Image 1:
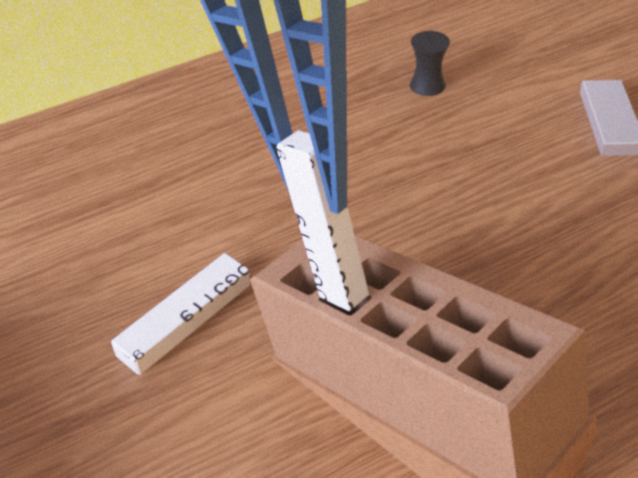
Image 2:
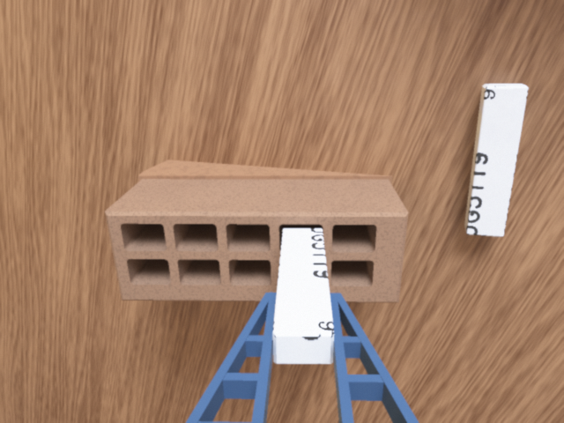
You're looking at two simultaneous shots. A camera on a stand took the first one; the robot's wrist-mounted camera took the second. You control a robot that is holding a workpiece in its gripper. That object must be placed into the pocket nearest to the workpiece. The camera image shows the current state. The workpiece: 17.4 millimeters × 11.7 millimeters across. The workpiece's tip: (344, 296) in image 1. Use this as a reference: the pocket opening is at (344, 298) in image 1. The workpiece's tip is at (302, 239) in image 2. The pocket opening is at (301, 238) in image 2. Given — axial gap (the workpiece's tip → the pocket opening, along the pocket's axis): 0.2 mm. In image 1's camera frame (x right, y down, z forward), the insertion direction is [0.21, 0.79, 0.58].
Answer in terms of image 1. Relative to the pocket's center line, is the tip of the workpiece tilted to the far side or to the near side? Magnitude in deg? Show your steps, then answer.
If it were straight, the workpiece would be seen about 50° from end-on
It's seen about 51° from end-on
Its rear end leans 51 - 50 = 1° to the far side, so its tip points to the near side
Final answer: 1 degree to the near side

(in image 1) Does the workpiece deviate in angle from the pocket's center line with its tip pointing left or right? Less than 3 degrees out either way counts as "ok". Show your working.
Tip at (344, 296)
50 mm back along its center line: (317, 194)
If it were straight, that would be at (317, 194)
The difference has a component of 0.6 px left
At about 2.74 px/mm, that's 0.6 / 2.74 = 0.2 mm
Its rear end leans asin(0.2 / 50) = 0° that way
Final answer: ok

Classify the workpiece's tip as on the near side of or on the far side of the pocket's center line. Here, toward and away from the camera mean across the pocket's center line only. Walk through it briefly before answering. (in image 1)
Image 1: tip at (344, 296), pocket at (344, 298)
Image 2: tip at (302, 239), pocket at (301, 238)
Let g be the gap along the axis, d the offset away from image 1's camera, and s the offset to the right in image 1
s ≈ 0.1 mm
In image 1 it looks 0.7 mm out along the axis: 0.77 g + 0.64 d = 0.7
In image 2 it looks 0.7 mm across the axis (right is positive): 0.81 d - 0.59 s = 0.7
Solving: g = 0.1 mm, d = 0.9 mm
Final answer: far side

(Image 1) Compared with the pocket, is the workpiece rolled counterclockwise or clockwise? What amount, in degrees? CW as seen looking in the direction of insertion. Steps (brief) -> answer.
Across its tip, its midline runs from (336, 303) to (352, 289)
Matched to the pocket, that would run from (336, 303) to (352, 289)
So it's rolled about 0°
Final answer: 0 degrees
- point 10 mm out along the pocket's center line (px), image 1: (339, 279)
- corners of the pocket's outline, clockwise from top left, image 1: (316, 299), (339, 280), (373, 297), (350, 316)
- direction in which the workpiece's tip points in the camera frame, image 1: [0.22, 0.79, 0.57]
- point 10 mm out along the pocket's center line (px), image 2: (300, 248)
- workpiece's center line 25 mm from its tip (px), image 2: (302, 267)
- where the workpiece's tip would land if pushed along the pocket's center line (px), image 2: (302, 239)
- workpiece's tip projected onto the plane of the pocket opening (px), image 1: (344, 297)
